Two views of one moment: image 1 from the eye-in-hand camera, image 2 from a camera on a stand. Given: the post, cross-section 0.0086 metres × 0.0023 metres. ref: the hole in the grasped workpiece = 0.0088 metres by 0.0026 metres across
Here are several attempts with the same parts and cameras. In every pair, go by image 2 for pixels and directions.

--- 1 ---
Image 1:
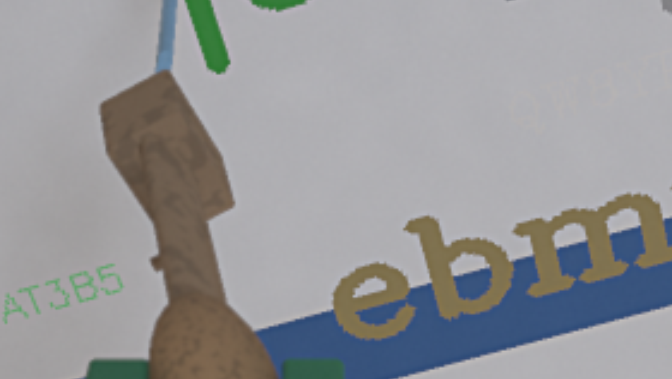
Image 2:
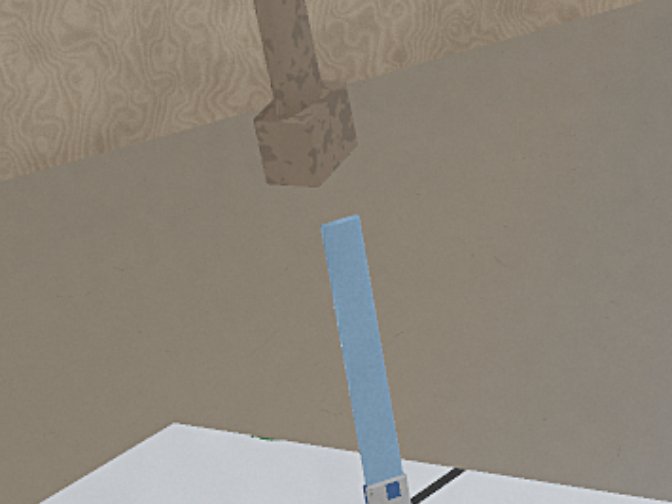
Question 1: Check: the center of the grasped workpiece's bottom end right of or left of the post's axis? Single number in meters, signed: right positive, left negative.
-0.003
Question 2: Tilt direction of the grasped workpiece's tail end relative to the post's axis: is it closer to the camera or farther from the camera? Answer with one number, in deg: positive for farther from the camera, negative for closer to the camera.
-10
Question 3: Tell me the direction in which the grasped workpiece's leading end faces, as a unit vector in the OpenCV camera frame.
[0.18, 0.89, 0.42]
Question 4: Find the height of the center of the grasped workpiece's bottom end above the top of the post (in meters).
0.013 m

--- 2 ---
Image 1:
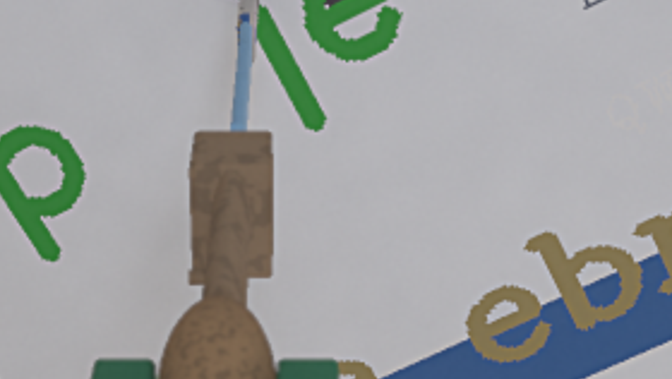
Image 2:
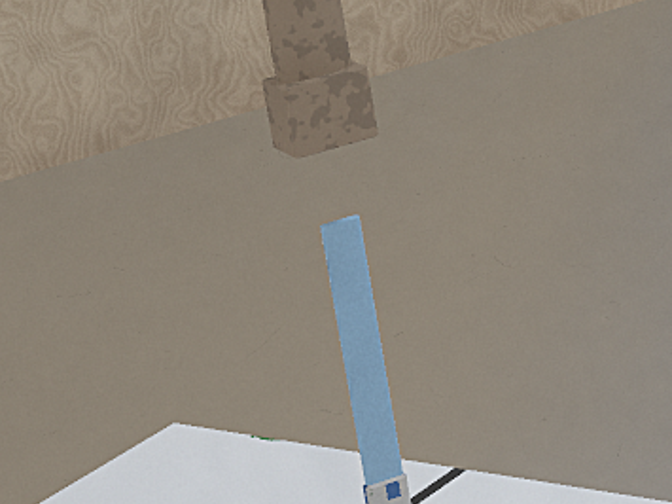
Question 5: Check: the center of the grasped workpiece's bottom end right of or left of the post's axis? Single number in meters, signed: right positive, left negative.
0.000
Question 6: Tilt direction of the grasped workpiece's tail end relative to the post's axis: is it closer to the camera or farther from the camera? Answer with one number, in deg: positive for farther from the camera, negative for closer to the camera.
0
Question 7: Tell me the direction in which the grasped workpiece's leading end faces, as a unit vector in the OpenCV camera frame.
[0.17, 0.95, 0.27]
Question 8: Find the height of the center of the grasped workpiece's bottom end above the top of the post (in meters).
0.017 m
